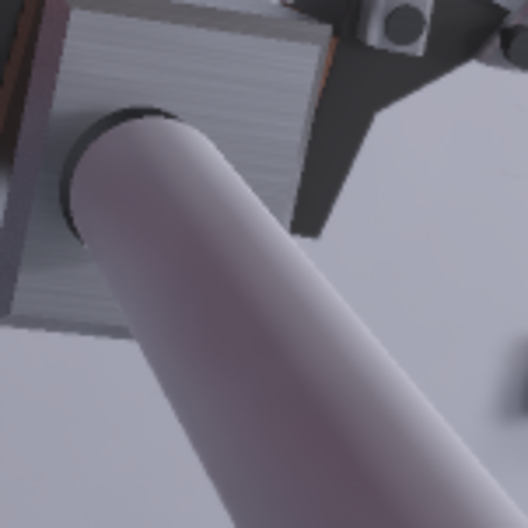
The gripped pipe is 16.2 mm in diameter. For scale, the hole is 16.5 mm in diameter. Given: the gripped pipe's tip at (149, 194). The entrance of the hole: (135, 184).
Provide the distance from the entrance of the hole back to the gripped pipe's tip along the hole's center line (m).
0.0039 m
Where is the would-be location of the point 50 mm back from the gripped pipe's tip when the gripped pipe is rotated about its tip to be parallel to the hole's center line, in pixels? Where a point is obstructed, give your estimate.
(402, 370)
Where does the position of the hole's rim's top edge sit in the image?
(137, 106)
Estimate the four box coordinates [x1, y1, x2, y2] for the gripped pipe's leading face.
[70, 117, 228, 271]
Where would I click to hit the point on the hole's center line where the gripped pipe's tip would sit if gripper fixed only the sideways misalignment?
(149, 194)
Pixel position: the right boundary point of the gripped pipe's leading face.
(229, 194)
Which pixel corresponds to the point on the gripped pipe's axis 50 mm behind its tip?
(288, 400)
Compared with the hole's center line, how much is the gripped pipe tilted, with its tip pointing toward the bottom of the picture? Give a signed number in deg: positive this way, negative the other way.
-2
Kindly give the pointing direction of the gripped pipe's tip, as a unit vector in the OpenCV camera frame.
[-0.05, -0.20, 0.98]
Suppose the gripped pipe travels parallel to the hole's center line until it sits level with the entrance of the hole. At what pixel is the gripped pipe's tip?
(134, 184)
